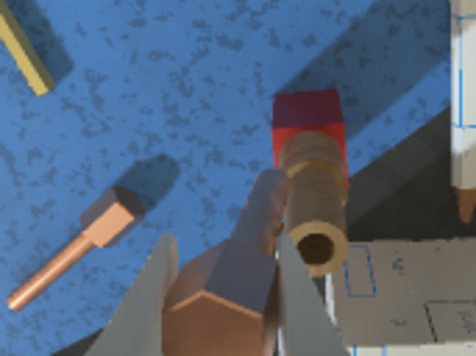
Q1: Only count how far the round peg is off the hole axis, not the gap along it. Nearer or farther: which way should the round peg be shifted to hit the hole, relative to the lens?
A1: Farther

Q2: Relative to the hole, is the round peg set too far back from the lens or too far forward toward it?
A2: Too far forward toward the lens, 21.9 mm.

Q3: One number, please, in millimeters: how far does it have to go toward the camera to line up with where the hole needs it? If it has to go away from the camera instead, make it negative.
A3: -21.9 mm

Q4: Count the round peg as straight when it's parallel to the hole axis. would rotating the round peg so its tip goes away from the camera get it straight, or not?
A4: no

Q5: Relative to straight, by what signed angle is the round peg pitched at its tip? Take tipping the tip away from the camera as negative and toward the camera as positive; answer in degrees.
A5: -5°

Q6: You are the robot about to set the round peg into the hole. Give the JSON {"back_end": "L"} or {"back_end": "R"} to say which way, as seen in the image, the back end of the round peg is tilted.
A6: {"back_end": "L"}

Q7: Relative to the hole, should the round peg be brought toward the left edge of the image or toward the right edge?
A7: It should be brought toward the right edge.

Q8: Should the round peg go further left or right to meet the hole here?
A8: right

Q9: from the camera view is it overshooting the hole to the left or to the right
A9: to the left
